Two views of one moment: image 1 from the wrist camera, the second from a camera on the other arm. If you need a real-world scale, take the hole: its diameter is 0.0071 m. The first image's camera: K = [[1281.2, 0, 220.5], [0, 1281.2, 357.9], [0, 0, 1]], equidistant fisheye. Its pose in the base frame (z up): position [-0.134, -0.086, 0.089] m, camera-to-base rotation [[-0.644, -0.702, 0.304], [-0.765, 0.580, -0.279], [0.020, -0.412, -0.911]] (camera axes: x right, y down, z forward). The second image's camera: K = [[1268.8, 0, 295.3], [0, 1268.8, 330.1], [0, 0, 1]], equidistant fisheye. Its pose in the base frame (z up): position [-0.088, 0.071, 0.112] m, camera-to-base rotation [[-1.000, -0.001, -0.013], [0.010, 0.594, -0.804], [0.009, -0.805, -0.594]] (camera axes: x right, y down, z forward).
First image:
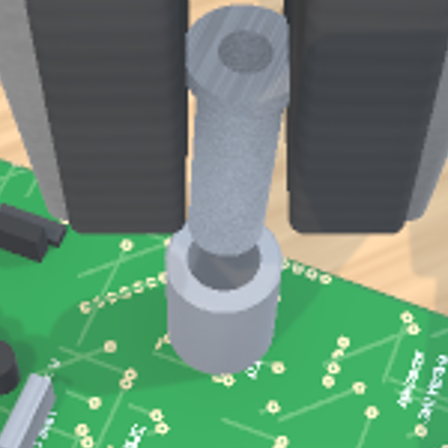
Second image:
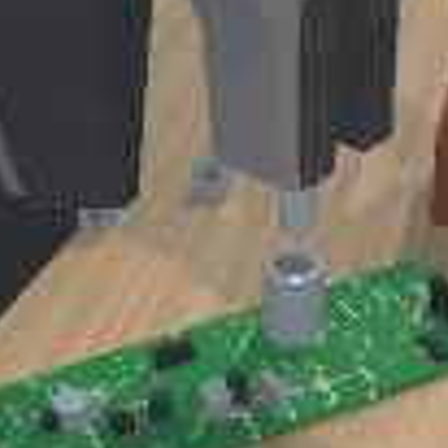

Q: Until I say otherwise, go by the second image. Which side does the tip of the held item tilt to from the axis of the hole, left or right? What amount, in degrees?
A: Left, 1 degree
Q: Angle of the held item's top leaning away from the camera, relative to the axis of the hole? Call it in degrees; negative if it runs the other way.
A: 2
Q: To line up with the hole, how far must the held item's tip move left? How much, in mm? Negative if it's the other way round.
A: 0.6
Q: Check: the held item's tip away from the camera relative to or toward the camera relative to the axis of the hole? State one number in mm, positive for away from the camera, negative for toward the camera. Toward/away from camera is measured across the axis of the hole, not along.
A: -0.5
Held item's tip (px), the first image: (225, 222)
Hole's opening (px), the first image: (223, 258)
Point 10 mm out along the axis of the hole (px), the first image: (226, 203)
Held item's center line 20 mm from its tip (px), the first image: (241, 90)
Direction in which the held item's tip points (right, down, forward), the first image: [-0.06, 0.41, 0.91]
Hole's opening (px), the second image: (293, 264)
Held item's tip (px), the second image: (297, 228)
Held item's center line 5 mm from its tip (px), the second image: (298, 204)
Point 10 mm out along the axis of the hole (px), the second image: (293, 218)
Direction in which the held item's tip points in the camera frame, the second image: [-0.03, 0.82, 0.57]
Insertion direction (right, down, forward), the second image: [-0.01, 0.80, 0.59]
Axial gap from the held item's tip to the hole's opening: 8.1 mm
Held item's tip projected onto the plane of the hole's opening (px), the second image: (297, 265)
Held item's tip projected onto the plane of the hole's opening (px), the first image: (223, 265)
